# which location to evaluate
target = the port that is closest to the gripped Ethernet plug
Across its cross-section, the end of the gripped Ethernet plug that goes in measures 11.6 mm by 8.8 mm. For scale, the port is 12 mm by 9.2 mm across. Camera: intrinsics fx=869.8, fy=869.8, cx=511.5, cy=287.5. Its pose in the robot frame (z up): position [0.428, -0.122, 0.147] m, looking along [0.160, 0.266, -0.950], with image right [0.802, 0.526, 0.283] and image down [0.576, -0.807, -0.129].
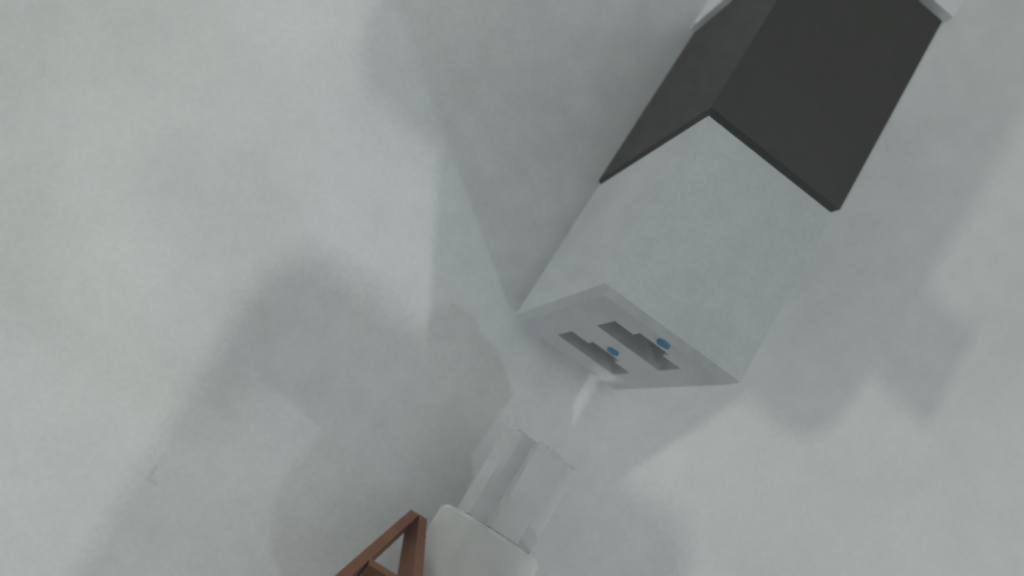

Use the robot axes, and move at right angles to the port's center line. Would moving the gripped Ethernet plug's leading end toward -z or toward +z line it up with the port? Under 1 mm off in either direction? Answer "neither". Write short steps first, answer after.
Move to the right ≈ -0.7 mm, along [0.96, 0.00, 0.29]
Move further from the camera ≈ -0.4 mm, along [0.29, 0.00, -0.96]
z: -0.7 × 0.29 + -0.4 × -0.96 = 0.2 mm
=> neither
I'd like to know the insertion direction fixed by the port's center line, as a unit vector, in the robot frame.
[0.00, 1.00, 0.00]
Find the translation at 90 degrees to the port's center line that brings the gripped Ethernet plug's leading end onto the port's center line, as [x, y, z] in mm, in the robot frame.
[-0.8, 0.0, 0.1]
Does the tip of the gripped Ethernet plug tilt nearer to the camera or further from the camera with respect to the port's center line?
further
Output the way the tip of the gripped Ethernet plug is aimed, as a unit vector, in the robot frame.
[0.00, 1.00, -0.04]
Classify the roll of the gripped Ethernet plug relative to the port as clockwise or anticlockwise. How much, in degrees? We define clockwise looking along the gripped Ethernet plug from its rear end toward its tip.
clockwise, 2°
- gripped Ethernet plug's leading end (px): (540, 449)
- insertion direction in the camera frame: [0.53, -0.81, 0.27]
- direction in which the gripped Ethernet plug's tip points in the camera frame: [0.52, -0.80, 0.31]
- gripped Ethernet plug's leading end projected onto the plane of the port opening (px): (596, 356)
